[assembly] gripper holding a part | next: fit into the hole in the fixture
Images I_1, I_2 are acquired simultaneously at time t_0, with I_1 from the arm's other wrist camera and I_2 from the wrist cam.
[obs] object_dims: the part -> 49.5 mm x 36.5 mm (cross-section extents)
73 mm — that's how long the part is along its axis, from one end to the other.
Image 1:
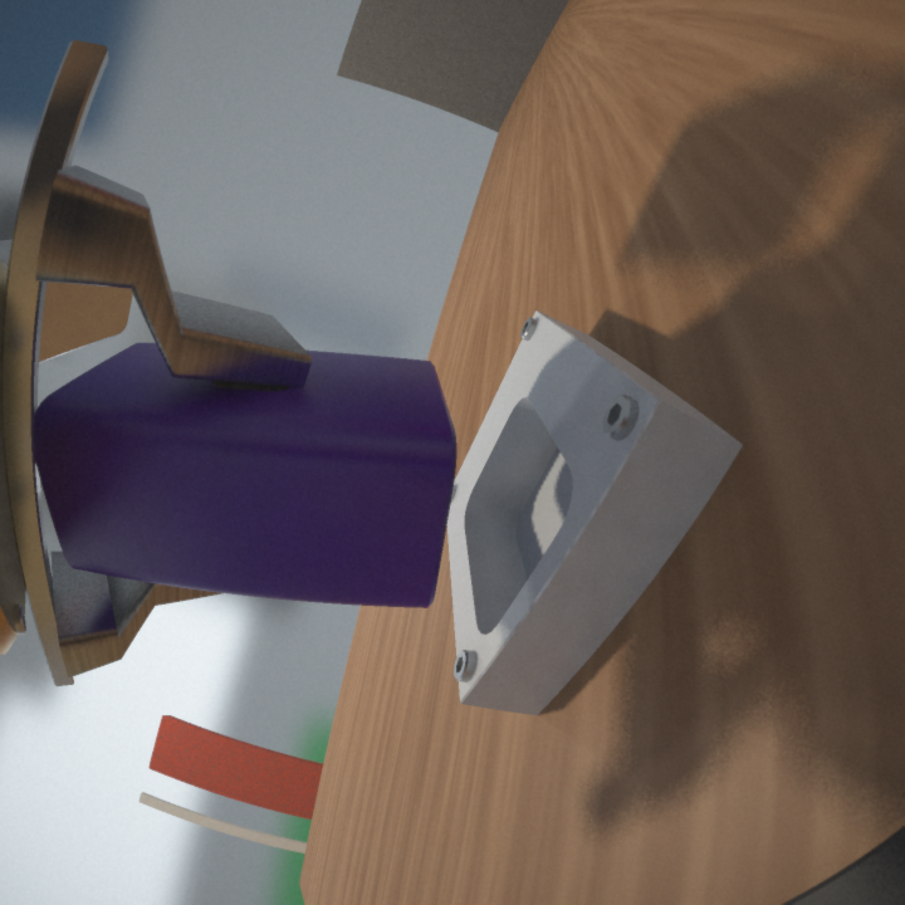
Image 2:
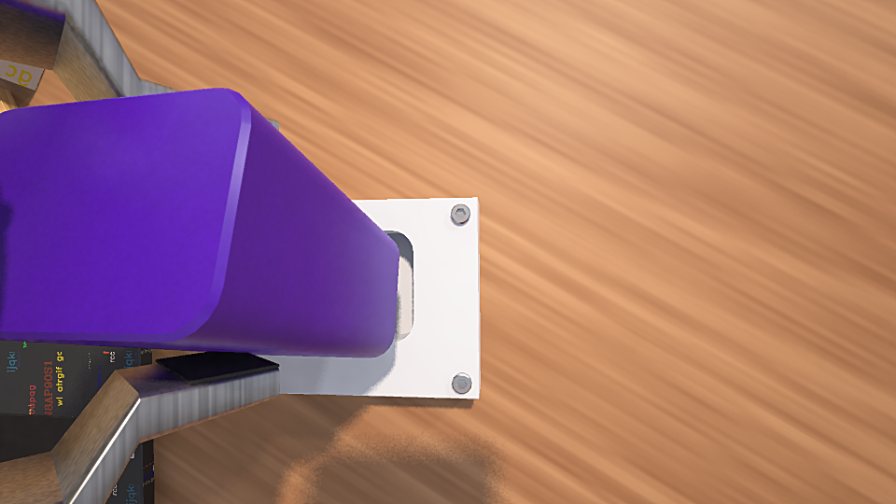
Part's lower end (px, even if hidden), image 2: (319, 294)
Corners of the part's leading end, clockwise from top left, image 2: (257, 241), (398, 238), (391, 355), (240, 351)
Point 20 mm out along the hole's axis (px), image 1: (418, 473)
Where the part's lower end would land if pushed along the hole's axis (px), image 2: (340, 290)
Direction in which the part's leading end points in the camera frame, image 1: [0.98, 0.08, 0.18]
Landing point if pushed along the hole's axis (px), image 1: (508, 498)
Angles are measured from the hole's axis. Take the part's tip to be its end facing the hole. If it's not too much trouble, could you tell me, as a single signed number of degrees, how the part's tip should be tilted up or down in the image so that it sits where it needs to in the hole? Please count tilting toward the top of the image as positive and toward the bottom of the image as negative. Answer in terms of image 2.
+15°
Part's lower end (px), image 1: (431, 472)
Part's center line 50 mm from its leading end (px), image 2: (197, 250)
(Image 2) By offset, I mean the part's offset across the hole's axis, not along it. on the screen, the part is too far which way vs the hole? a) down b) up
a
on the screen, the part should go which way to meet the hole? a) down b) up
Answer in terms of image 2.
b
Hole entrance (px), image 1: (505, 503)
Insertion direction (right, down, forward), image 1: [0.92, 0.33, 0.22]
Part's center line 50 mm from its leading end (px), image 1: (194, 453)
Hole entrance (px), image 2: (340, 286)
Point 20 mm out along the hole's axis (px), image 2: (316, 290)
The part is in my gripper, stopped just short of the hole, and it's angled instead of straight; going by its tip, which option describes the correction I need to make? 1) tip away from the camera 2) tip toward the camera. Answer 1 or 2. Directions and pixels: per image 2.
1
